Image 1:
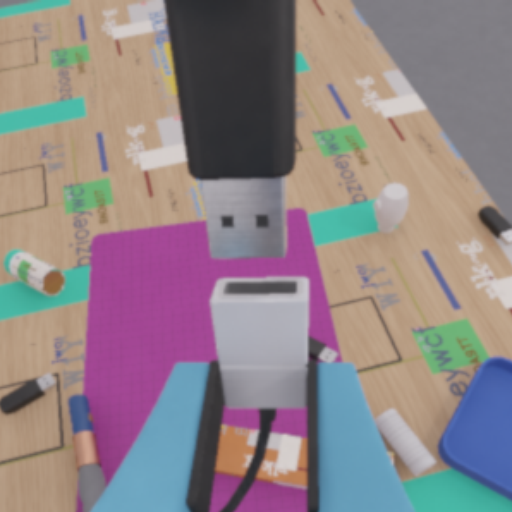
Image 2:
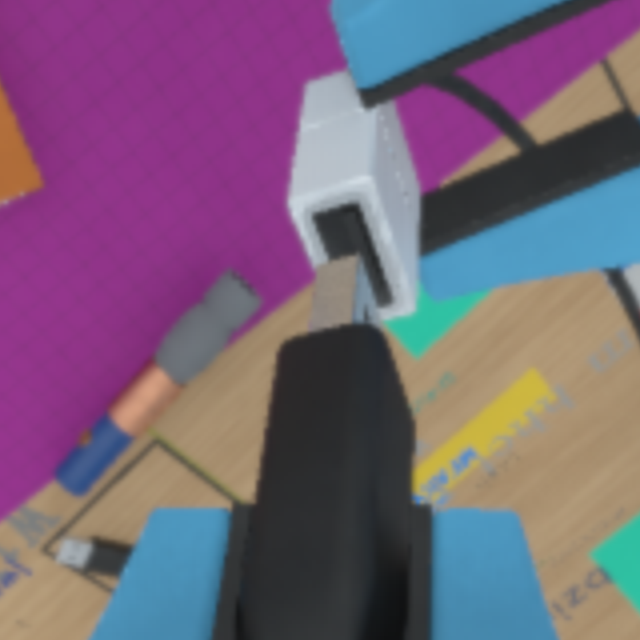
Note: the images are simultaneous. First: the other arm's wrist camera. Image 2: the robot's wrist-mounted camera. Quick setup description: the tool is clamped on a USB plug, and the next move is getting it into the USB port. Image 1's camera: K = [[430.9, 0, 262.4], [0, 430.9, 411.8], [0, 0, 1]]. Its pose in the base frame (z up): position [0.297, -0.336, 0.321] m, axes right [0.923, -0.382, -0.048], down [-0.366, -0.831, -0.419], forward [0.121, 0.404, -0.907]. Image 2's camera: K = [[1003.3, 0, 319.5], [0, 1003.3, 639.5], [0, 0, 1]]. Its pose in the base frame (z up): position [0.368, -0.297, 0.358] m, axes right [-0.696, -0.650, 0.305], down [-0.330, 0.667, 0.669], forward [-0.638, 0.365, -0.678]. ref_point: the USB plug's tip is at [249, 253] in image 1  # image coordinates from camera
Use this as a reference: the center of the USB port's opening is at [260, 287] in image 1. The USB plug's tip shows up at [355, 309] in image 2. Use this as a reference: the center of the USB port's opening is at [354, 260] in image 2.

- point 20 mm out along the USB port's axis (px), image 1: [252, 154]
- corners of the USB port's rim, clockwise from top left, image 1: [226, 282], [297, 280], [296, 294], [222, 295]
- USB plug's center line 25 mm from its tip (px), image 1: [235, 54]
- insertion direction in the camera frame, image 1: [0.05, 0.75, 0.66]
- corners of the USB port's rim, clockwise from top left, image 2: [310, 214], [358, 199], [395, 304], [351, 316]
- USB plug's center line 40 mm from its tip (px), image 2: [326, 630]
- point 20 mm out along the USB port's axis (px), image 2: [343, 391]
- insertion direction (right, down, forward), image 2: [0.07, -0.82, 0.57]
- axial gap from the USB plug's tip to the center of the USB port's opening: 6 mm
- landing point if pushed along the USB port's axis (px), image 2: [358, 273]
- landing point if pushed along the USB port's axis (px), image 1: [251, 287]
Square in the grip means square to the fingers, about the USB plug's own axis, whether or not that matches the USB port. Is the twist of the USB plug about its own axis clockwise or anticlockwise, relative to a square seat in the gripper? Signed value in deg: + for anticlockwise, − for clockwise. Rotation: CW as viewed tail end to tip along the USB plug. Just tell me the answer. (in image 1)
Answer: 14
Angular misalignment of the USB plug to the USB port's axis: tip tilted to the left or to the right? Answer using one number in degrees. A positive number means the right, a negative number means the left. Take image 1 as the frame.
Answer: 0
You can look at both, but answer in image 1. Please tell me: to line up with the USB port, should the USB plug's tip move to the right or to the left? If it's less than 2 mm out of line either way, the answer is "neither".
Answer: neither
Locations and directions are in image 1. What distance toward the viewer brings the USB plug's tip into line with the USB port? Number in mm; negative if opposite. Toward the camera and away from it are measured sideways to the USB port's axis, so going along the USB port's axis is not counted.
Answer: 0
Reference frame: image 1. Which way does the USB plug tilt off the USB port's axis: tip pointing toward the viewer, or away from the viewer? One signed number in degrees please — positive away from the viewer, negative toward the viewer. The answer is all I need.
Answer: 0
